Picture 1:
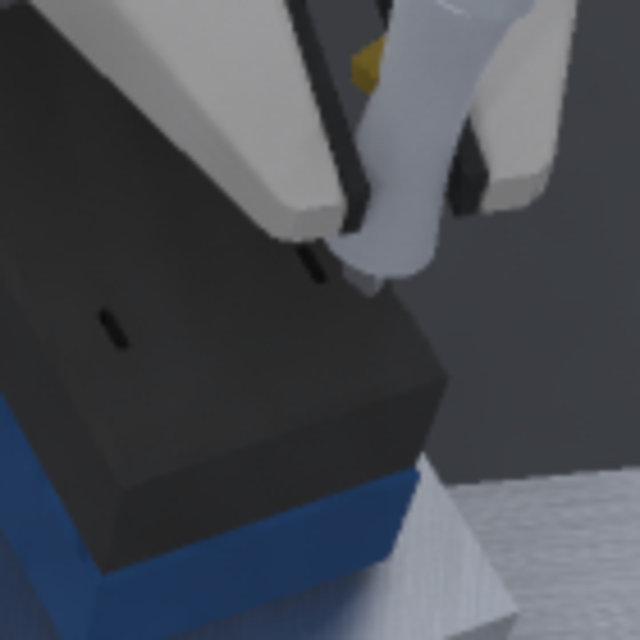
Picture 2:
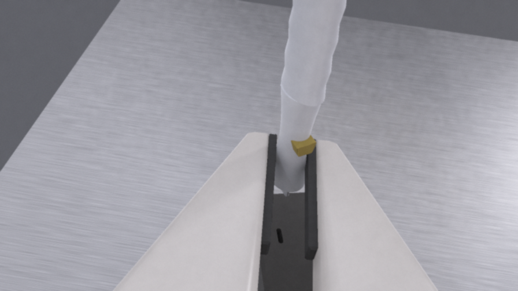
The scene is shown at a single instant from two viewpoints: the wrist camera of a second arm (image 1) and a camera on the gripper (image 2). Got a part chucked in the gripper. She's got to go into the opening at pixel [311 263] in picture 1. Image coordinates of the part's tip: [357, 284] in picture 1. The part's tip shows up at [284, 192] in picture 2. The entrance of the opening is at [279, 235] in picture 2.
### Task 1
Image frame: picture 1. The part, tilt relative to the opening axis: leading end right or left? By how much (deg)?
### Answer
1 degree left
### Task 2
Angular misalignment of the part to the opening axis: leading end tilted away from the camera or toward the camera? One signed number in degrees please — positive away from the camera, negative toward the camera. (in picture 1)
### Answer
-1
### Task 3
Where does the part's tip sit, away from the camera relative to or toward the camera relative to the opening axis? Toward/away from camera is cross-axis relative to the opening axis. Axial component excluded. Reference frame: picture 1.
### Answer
toward
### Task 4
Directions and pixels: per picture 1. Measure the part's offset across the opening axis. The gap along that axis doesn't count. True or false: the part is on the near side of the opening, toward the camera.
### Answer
True
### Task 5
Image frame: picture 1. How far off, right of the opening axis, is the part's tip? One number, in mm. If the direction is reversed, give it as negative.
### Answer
4.2
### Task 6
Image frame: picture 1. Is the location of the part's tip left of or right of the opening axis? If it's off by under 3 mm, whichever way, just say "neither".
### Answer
right
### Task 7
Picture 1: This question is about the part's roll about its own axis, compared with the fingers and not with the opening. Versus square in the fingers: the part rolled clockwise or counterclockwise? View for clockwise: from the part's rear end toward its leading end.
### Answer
counterclockwise
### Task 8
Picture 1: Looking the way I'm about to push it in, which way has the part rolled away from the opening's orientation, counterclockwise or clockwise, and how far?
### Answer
Counterclockwise, 18°.
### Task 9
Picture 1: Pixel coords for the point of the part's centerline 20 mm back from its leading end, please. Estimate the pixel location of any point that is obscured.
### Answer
[414, 115]
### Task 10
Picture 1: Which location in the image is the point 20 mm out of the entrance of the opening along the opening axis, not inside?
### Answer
[359, 101]
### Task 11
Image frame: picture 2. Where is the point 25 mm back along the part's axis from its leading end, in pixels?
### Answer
[296, 124]
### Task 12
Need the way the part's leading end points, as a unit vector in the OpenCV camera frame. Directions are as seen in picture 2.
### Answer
[-0.07, 0.68, 0.73]
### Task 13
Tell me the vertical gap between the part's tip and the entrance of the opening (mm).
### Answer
7.6
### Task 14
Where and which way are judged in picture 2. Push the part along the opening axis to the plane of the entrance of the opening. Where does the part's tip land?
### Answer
[280, 209]
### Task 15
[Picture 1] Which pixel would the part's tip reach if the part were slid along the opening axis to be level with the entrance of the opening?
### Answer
[339, 341]
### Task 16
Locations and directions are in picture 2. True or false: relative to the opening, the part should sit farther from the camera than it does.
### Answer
False
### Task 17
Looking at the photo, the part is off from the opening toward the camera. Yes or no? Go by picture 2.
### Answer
No
